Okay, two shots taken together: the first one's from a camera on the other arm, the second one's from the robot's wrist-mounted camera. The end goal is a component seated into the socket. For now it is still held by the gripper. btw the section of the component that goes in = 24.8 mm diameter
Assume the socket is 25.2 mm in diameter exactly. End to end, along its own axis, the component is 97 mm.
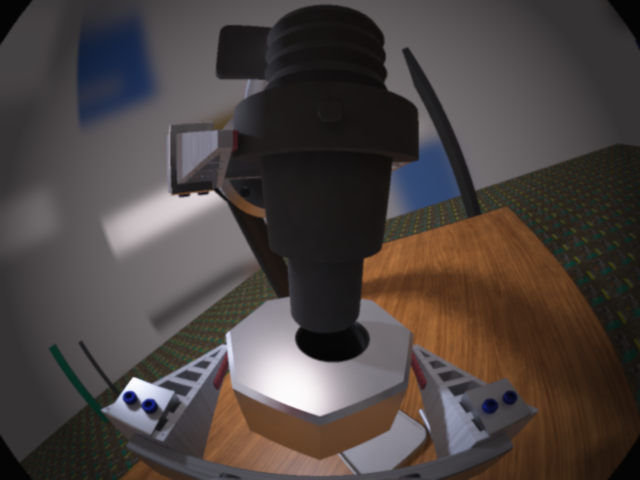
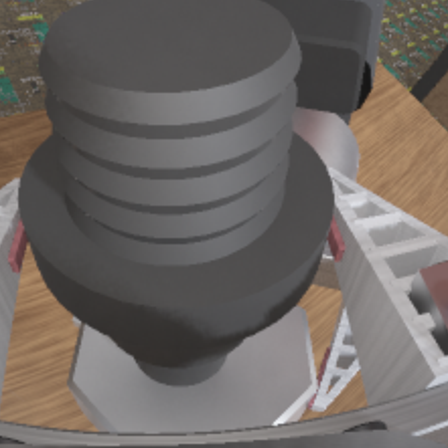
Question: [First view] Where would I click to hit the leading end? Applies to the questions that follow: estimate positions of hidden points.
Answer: x=325, y=313

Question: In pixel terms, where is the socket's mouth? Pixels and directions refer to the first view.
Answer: x=332, y=336

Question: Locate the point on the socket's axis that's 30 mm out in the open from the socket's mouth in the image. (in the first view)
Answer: x=334, y=259

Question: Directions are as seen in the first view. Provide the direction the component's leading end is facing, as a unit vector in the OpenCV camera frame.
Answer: [0.00, 0.96, 0.27]

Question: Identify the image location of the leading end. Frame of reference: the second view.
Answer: x=180, y=349

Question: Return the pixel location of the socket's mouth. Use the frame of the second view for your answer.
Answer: x=179, y=343

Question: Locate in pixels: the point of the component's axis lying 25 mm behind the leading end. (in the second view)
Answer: x=178, y=304

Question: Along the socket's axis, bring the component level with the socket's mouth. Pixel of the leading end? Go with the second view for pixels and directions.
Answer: x=180, y=359

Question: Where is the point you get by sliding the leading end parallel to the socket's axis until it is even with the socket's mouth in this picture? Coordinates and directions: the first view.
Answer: x=324, y=328

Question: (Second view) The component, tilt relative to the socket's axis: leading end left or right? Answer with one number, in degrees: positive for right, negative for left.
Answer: 0

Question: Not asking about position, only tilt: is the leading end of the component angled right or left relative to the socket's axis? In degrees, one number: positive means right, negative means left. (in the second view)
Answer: 0

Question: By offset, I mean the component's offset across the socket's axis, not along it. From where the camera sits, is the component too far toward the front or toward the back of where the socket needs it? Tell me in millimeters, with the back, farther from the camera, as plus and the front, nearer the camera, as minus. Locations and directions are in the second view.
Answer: -5.4 mm

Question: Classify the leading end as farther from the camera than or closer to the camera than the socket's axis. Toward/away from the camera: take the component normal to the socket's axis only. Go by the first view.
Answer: Farther

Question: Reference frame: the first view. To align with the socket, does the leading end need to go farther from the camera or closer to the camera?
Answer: Closer
